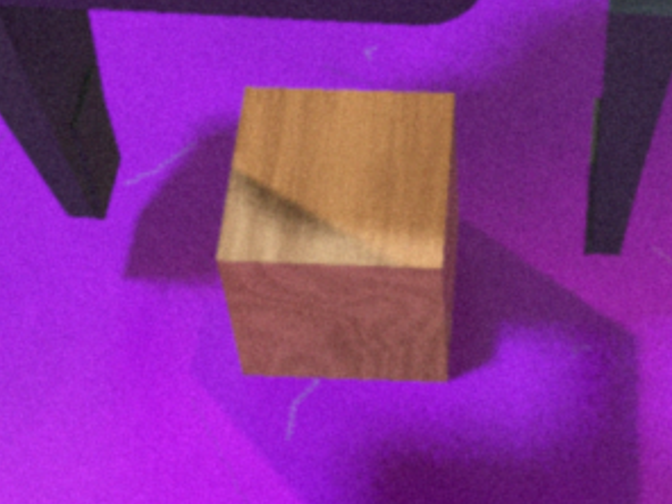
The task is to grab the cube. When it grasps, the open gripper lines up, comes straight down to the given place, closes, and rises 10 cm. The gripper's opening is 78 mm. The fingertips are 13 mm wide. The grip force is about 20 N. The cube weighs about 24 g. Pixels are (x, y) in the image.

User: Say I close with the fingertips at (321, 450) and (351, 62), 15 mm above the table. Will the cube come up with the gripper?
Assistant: Yes.
